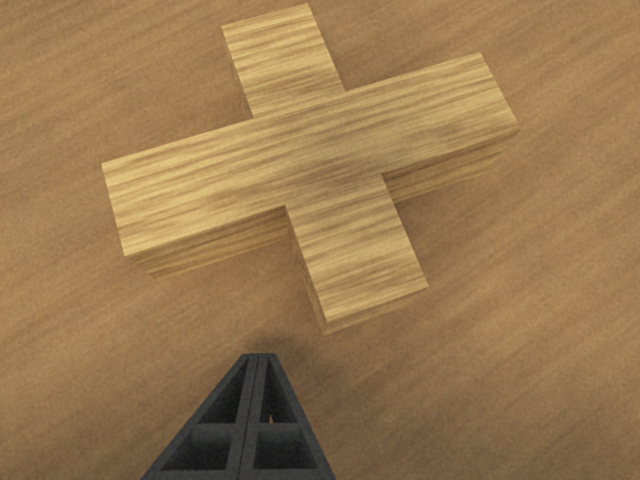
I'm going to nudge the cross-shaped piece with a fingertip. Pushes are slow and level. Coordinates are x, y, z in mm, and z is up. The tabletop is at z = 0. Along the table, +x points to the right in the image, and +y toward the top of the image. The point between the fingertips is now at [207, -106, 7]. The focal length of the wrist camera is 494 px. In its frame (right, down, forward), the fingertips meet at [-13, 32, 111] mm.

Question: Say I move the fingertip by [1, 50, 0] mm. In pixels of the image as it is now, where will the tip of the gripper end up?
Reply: [270, 177]

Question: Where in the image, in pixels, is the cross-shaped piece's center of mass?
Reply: [315, 168]

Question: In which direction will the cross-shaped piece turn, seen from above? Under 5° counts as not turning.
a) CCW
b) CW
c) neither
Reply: b
